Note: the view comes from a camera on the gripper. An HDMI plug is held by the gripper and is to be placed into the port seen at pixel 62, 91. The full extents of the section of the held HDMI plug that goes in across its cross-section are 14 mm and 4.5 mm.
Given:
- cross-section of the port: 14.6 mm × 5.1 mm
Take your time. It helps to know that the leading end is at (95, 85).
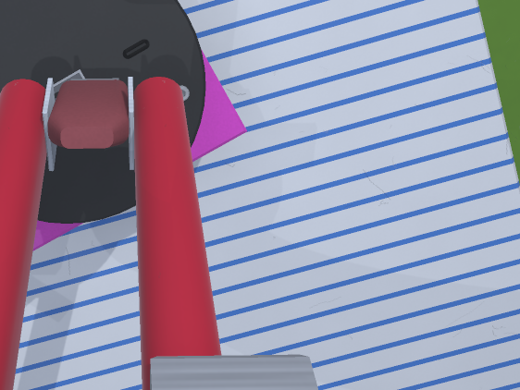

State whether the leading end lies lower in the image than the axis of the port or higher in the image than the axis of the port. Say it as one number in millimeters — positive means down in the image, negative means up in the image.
-2.2

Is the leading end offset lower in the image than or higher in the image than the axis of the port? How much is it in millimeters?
2.2 mm higher
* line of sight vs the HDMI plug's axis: 15°

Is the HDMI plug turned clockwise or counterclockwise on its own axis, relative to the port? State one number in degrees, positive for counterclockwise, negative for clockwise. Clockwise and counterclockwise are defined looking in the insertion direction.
-29

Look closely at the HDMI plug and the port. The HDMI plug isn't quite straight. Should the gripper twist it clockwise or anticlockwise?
anticlockwise
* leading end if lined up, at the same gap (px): (60, 93)

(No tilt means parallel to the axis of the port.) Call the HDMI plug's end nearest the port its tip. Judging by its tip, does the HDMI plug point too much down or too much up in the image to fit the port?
up

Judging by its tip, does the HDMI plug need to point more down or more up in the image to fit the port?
down
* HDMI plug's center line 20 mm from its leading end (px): (92, 105)
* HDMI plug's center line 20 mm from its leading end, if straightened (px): (91, 90)
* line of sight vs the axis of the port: 7°
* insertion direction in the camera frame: [0.02, -0.11, 0.99]
